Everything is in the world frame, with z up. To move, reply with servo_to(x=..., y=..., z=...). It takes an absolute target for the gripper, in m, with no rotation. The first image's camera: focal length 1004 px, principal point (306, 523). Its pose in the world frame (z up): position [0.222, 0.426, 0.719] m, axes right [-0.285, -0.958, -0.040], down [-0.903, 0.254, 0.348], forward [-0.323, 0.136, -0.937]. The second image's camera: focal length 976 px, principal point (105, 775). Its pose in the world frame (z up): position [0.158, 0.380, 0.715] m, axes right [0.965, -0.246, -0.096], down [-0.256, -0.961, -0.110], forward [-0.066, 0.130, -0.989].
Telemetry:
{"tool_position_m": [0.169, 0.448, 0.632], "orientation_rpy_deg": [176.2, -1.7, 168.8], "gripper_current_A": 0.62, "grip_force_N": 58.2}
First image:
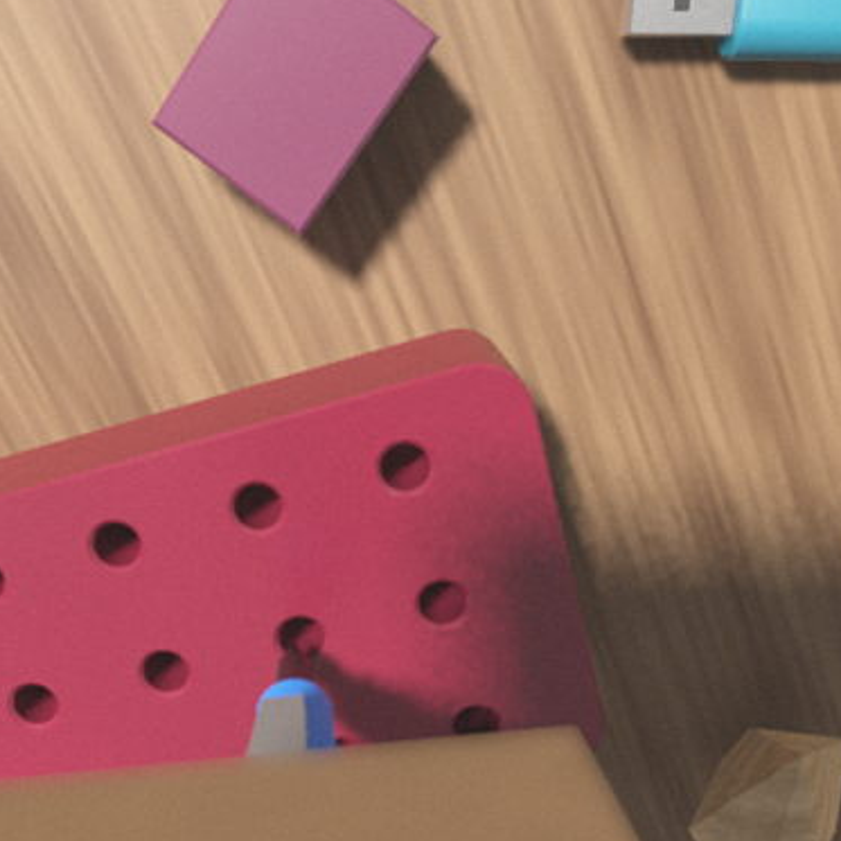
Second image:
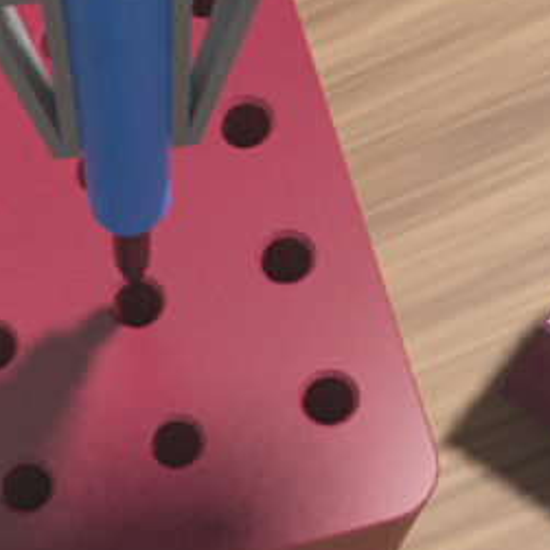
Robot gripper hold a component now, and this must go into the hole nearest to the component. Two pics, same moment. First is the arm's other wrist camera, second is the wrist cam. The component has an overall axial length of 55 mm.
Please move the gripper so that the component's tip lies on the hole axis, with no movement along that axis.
servo_to(x=0.169, y=0.447, z=0.632)
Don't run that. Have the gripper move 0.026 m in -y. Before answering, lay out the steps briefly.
Now at [0.169, 0.448, 0.632]
Move by [0.000, -0.026, 0.000]
x: 0.169 + 0.000 = 0.169
y: 0.448 - 0.026 = 0.422
z: 0.632 + 0.000 = 0.632
Final answer: servo_to(x=0.169, y=0.422, z=0.632)
